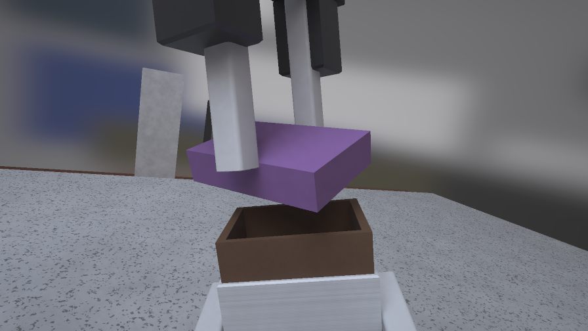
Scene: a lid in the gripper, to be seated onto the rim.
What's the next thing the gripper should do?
Swing the lid's back end 10 deg farther from the camera, pivoting on its leading end. Twist it 34 deg counterclockwise, as seen from its back end. Move the lid 3.2 mm right and 5.2 mm closer to the camera. Then guide it straight on.

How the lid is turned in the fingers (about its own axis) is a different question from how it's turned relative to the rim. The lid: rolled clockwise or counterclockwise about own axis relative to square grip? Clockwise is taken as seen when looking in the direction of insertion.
clockwise

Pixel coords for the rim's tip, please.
(294, 217)

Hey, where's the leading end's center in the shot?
(281, 172)

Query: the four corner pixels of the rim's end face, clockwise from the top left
(236, 207), (356, 198), (372, 231), (215, 243)

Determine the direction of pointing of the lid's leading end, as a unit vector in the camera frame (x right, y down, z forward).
[0.11, 0.91, 0.39]

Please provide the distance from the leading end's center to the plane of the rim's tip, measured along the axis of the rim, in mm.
16.7

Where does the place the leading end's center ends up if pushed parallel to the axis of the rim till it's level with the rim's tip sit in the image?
(285, 214)

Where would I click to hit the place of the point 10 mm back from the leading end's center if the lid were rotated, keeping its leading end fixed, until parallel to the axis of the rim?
(278, 146)

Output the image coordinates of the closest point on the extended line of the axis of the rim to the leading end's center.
(290, 175)
